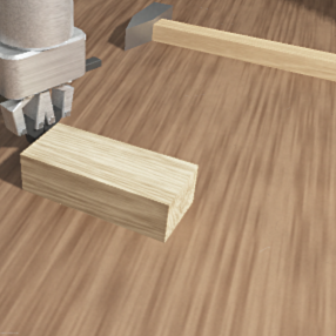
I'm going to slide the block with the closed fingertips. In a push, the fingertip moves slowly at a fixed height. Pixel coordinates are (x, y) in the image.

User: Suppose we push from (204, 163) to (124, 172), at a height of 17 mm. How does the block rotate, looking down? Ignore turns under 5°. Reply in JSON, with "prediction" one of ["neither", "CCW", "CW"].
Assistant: {"prediction": "CW"}
